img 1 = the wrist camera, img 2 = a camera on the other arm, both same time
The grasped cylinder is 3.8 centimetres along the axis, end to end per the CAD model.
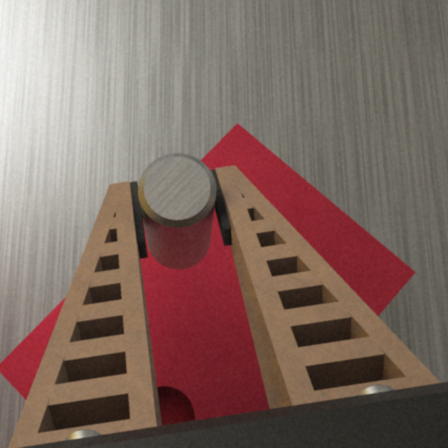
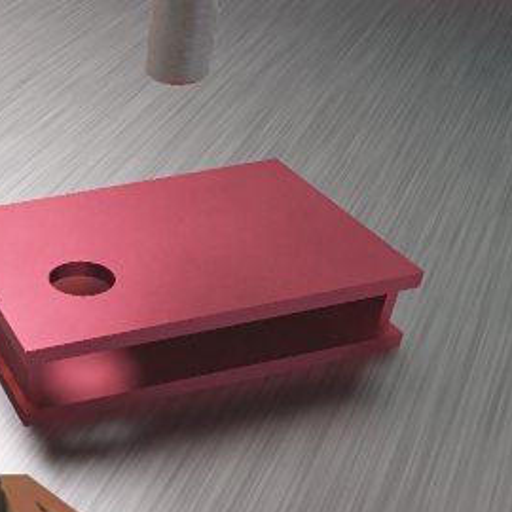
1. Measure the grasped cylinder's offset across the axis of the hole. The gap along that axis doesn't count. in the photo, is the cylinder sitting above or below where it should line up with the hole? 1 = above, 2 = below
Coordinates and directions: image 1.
1
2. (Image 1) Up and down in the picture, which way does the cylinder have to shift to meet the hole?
Down
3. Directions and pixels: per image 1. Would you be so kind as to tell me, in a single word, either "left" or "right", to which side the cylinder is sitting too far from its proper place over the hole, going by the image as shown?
right
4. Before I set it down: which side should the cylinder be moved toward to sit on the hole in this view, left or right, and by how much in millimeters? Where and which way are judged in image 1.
Left, 4.3 millimeters
